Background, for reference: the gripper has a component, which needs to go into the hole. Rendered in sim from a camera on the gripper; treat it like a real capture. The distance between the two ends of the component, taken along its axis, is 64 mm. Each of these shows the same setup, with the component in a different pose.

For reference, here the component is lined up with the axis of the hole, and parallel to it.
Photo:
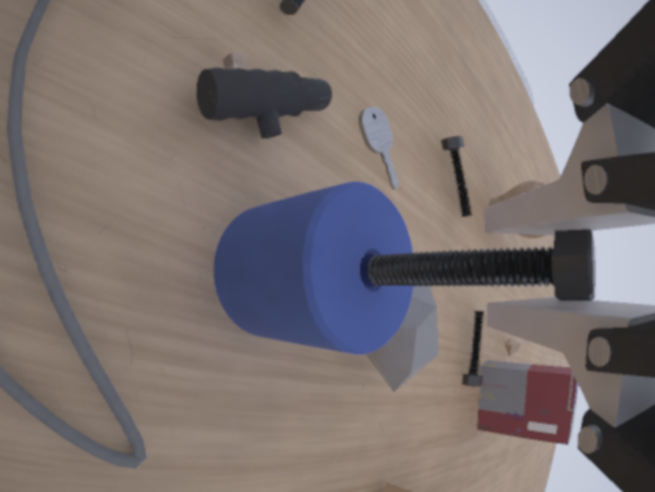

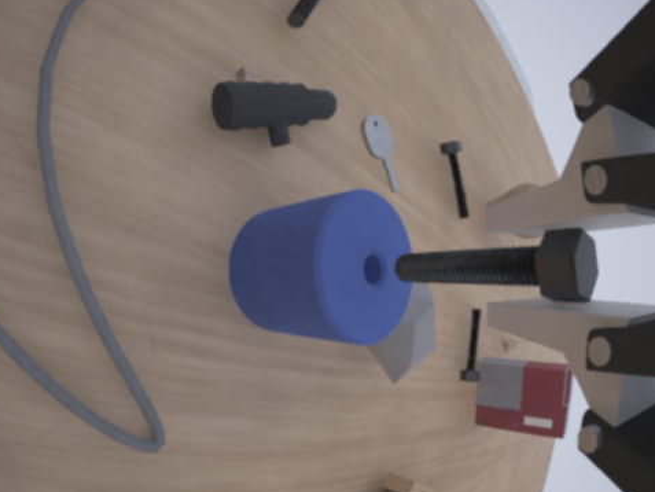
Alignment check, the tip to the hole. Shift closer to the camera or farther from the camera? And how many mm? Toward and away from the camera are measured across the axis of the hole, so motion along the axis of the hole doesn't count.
3.6 mm closer

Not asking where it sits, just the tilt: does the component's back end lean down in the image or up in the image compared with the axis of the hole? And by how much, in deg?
0°

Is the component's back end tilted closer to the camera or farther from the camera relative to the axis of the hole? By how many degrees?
18° closer

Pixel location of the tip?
[405, 267]

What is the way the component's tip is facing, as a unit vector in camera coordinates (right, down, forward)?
[-0.48, -0.02, 0.88]

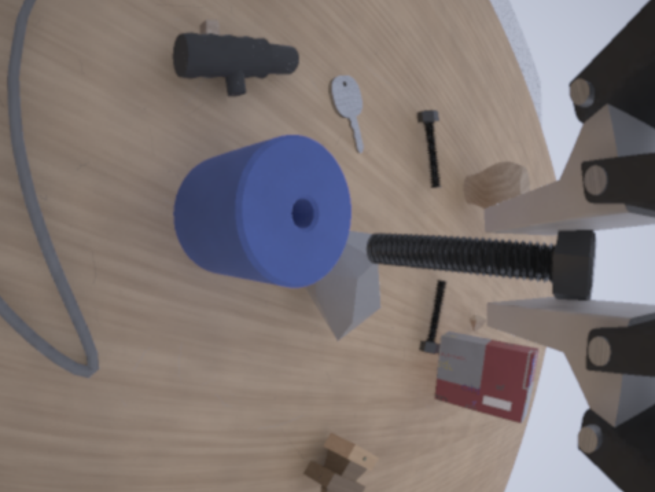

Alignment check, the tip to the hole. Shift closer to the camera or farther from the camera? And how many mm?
3.5 mm closer

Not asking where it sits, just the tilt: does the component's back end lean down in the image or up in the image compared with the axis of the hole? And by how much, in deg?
0°

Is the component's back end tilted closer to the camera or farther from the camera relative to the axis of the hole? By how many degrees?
0°

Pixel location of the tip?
[375, 248]

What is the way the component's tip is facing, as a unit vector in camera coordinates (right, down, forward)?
[-0.74, -0.11, 0.67]

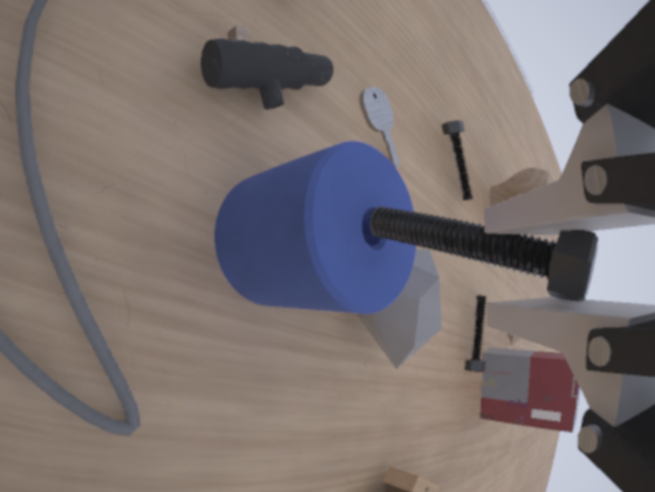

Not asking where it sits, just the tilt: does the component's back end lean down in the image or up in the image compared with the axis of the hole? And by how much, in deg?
15° down

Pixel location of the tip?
[378, 221]

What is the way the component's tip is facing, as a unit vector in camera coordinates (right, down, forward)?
[-0.71, -0.25, 0.66]

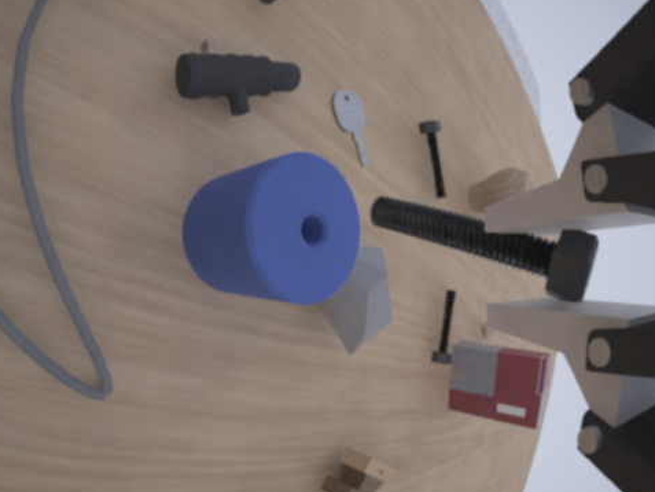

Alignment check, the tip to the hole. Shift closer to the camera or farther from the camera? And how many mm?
2.7 mm closer

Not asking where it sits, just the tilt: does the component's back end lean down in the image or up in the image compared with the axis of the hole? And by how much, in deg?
15° down

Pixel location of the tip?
[379, 210]

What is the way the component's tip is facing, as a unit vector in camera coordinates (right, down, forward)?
[-0.71, -0.31, 0.64]

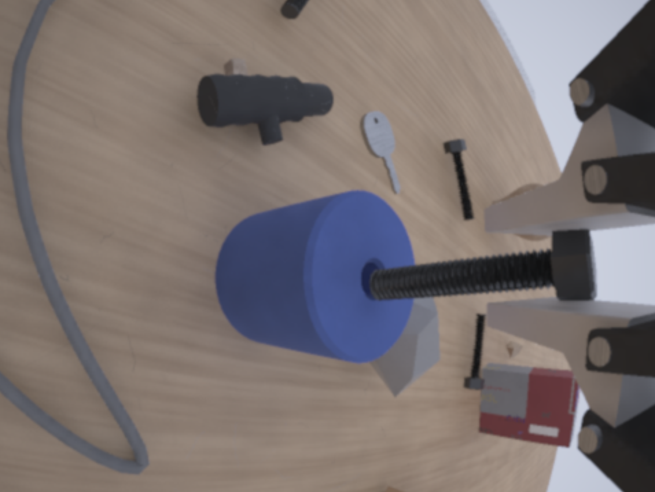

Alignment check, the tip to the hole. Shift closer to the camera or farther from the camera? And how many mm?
0.3 mm closer

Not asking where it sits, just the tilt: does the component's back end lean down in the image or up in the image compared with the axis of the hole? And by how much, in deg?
5° up

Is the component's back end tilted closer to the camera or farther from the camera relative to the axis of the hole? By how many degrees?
0°

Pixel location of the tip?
[378, 285]

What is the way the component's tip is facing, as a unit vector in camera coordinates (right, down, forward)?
[-0.71, 0.08, 0.70]

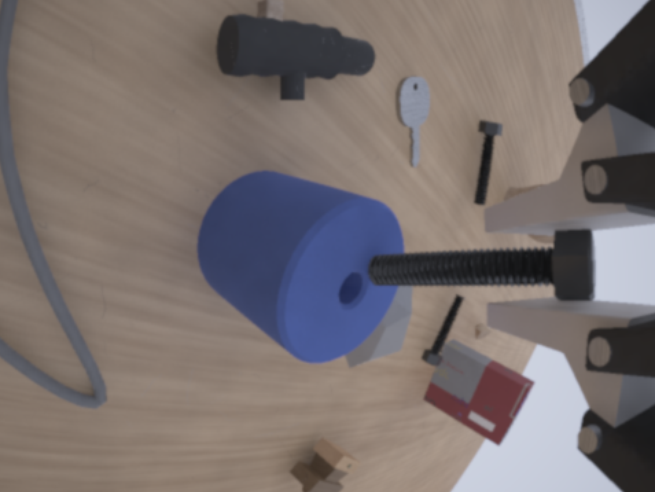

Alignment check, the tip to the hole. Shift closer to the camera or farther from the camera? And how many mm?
3.7 mm closer

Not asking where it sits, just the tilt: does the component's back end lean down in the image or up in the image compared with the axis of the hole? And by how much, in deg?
20° up

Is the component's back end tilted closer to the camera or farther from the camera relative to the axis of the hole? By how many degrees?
7° closer

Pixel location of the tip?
[376, 270]

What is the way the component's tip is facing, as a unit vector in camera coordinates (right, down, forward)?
[-0.72, 0.00, 0.69]

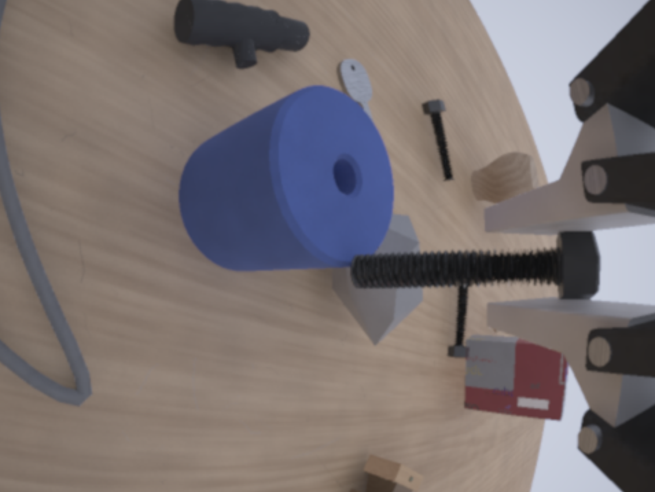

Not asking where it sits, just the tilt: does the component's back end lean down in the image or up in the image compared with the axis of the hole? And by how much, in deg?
2° down

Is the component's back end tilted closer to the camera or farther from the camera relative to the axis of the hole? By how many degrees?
12° farther

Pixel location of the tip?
[357, 271]

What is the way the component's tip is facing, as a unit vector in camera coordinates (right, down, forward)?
[-0.88, 0.02, 0.48]
